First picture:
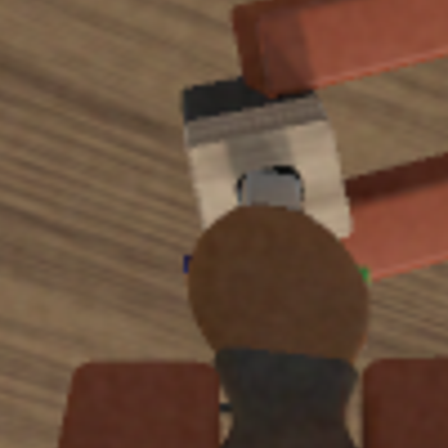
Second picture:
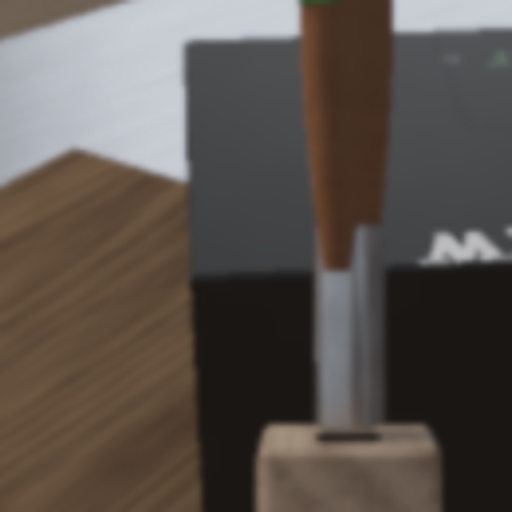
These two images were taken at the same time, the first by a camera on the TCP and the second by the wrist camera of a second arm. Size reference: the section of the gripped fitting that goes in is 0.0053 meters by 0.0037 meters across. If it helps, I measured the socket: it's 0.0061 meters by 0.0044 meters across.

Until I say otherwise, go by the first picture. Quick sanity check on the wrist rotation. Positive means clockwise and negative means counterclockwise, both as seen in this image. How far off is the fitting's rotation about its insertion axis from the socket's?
19°
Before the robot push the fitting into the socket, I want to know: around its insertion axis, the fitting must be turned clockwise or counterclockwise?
Counterclockwise
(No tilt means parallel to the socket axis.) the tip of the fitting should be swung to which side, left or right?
left
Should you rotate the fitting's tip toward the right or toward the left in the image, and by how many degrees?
Toward the left, 2°
